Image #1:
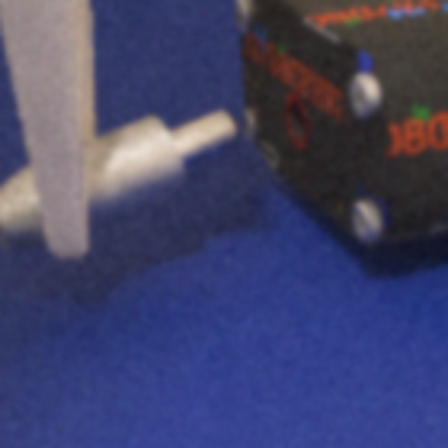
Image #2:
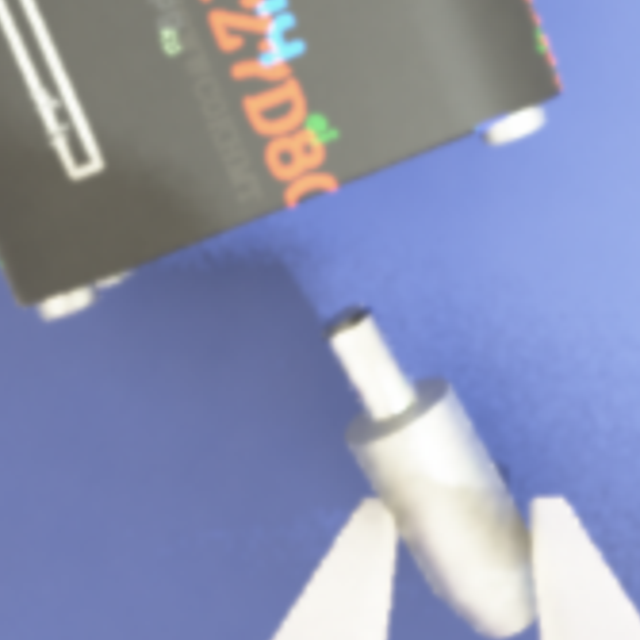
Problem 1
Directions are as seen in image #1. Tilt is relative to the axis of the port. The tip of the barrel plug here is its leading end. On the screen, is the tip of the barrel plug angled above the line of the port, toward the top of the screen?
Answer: Yes
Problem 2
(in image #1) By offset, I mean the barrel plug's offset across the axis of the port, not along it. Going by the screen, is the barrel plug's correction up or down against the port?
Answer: The correction is down on the screen.
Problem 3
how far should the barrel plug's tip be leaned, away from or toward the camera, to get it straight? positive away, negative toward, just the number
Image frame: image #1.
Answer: -2°
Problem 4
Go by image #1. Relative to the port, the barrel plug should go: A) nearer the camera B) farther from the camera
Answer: B
